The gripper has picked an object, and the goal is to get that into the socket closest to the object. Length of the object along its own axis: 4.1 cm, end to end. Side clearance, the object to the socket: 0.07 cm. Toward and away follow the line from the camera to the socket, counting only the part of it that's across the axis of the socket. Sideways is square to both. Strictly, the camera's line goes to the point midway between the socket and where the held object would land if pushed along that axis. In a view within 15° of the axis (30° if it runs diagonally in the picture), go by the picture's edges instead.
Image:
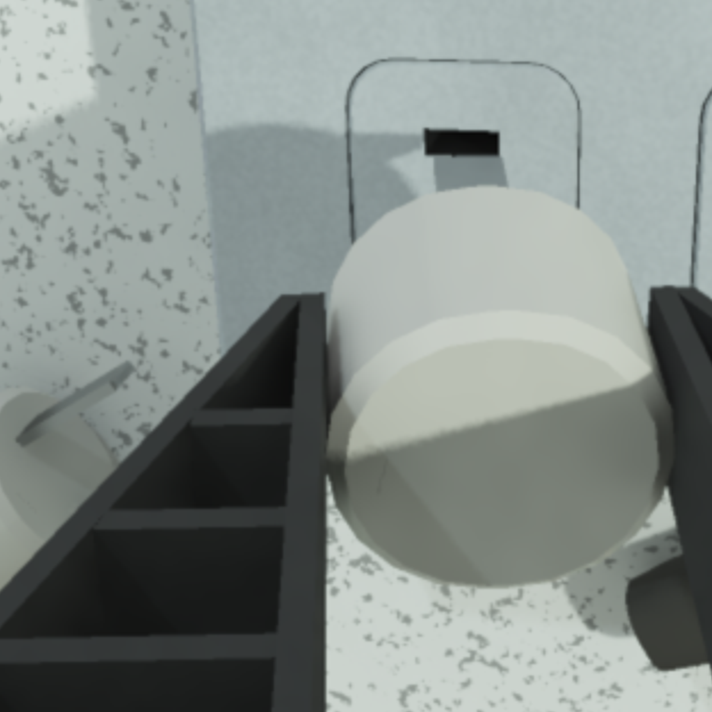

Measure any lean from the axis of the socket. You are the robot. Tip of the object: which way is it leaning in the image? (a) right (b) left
b
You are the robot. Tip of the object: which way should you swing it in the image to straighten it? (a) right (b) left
a
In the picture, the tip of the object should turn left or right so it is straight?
right
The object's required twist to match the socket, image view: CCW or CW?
CCW
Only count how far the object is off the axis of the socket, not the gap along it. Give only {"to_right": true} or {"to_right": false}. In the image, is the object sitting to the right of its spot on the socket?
{"to_right": true}
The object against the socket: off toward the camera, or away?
toward the camera
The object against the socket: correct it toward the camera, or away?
away
